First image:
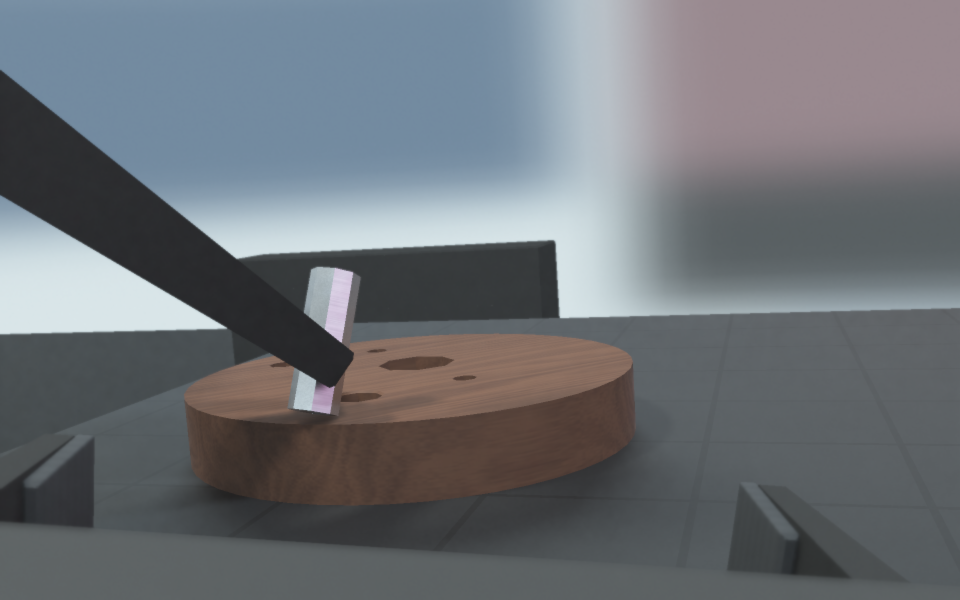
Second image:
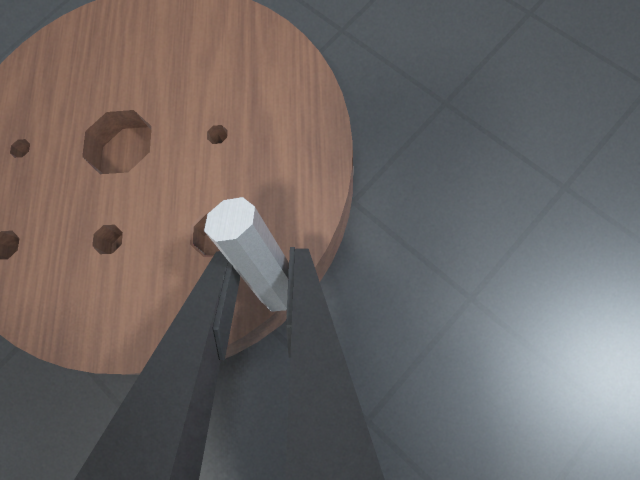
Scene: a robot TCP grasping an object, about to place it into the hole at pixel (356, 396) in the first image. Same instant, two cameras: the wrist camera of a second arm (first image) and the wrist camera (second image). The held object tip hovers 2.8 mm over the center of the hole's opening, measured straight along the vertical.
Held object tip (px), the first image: [312, 412]
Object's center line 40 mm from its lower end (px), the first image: [335, 277]
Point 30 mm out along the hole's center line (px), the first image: [349, 303]
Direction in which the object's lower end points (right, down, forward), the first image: [-0.13, 0.97, -0.18]
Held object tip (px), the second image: [281, 292]
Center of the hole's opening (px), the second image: [214, 233]
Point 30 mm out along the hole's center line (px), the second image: [183, 203]
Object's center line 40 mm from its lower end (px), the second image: [231, 221]
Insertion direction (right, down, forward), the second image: [0.08, 0.28, 0.96]
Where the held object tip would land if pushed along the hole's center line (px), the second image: [282, 293]
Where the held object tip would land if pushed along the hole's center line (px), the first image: [313, 421]
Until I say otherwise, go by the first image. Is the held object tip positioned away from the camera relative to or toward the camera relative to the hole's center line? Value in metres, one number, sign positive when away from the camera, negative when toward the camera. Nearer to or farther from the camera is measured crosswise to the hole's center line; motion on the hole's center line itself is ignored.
-0.0303
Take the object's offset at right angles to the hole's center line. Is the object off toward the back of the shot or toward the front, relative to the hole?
Toward the front
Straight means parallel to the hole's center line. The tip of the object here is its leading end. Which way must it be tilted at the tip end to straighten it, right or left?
right
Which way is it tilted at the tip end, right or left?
left
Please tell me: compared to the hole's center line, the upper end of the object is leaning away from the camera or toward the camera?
Away
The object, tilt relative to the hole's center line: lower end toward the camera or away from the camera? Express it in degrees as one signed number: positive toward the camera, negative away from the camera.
+16
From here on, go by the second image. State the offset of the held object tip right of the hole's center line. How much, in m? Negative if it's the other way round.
+0.0250
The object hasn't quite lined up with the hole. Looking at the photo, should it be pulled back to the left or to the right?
It should be pulled back to the left.
